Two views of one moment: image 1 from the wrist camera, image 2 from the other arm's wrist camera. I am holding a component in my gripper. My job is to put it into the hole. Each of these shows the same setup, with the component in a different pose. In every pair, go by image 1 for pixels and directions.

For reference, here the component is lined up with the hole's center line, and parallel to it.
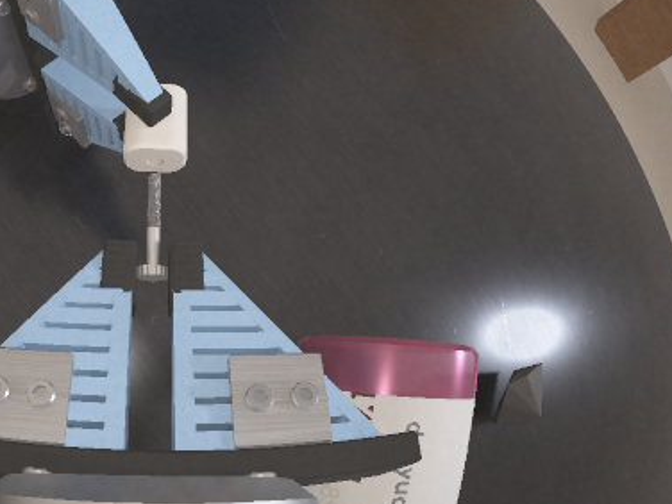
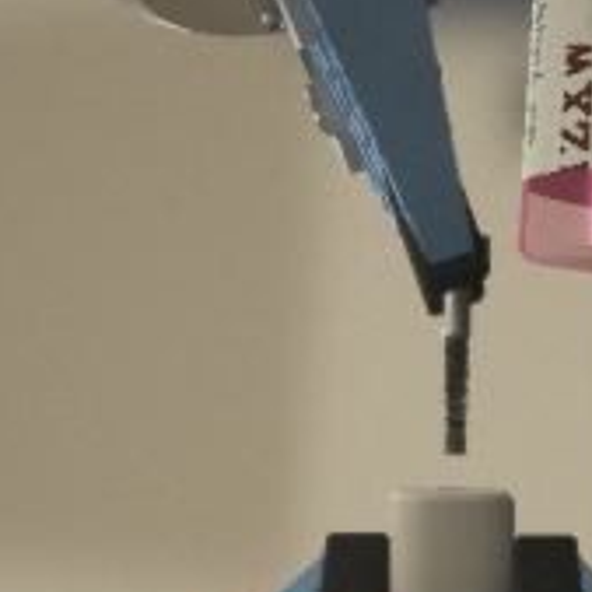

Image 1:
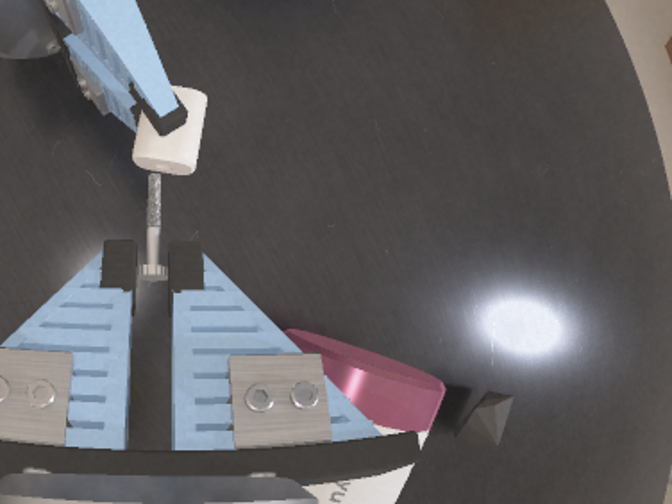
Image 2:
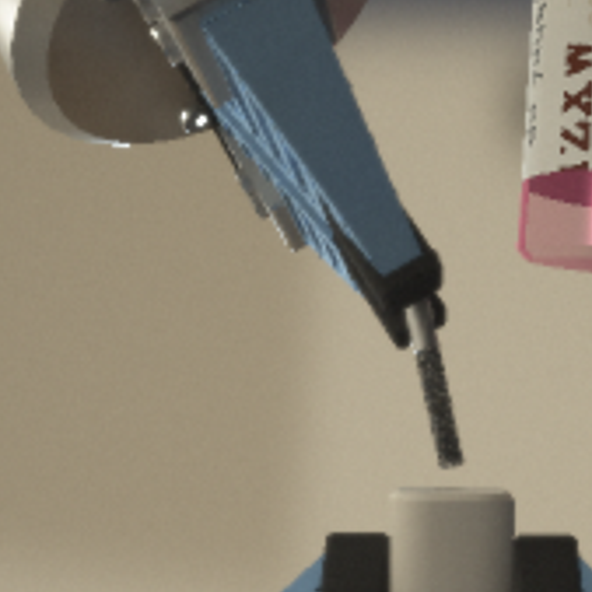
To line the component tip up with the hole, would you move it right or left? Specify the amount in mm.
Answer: right, 1.6 mm

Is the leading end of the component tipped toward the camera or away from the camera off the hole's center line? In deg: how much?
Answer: away, 13°

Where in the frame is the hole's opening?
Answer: (163, 166)

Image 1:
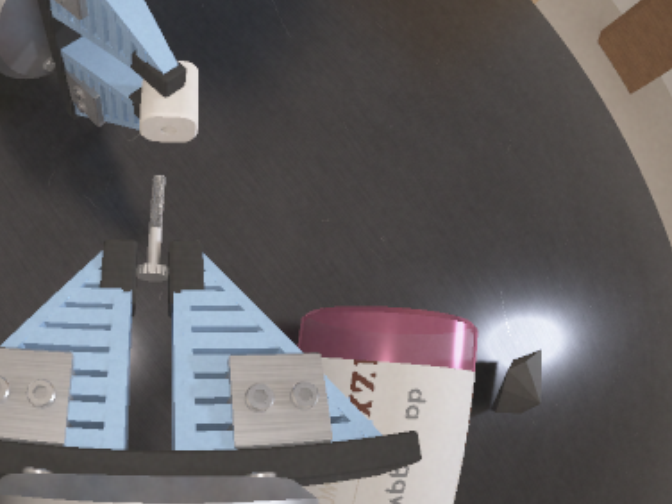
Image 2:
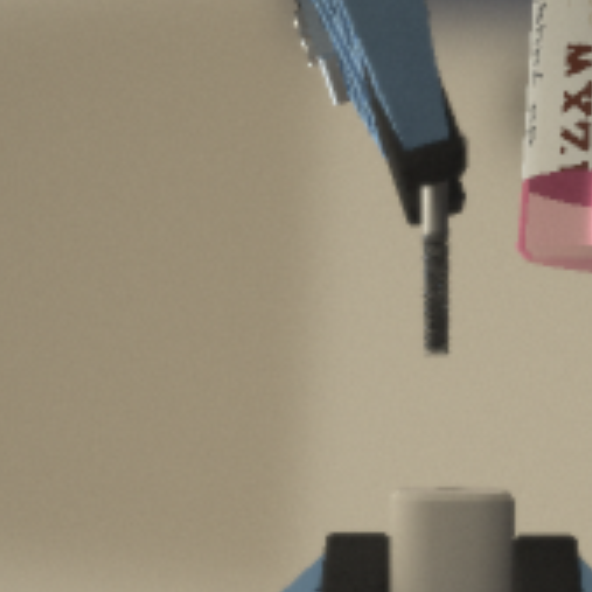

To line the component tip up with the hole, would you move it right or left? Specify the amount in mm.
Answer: right, 1.9 mm

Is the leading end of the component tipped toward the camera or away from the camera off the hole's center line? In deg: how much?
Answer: away, 1°

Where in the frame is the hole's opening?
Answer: (168, 130)

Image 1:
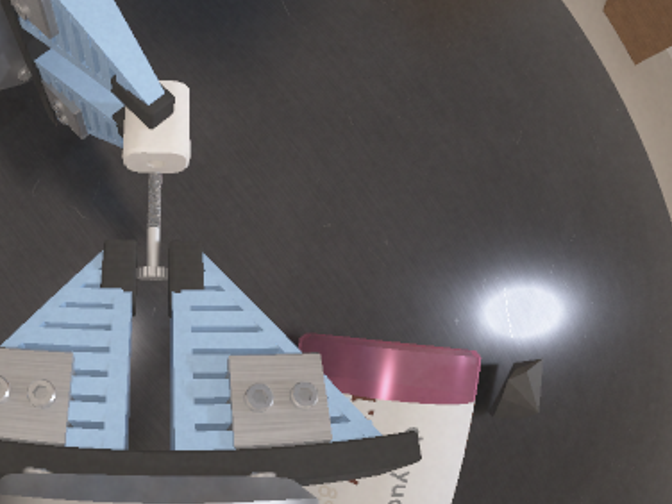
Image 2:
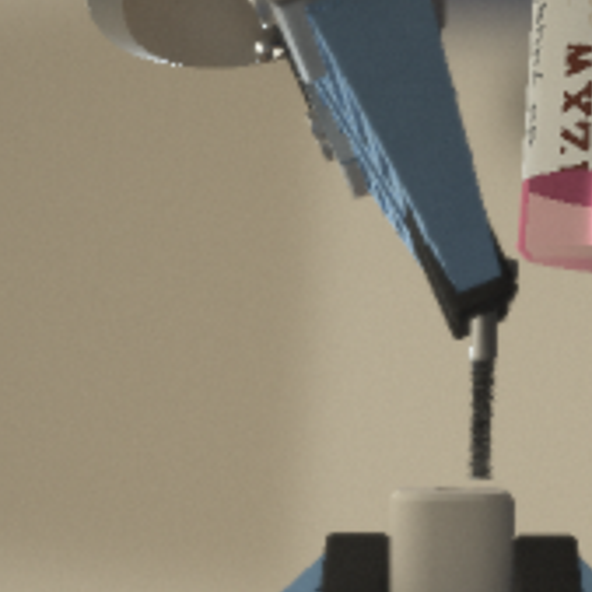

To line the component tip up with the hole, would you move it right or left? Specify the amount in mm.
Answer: right, 0.1 mm

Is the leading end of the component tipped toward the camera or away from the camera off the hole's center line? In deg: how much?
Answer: toward, 1°

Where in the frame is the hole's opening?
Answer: (156, 163)
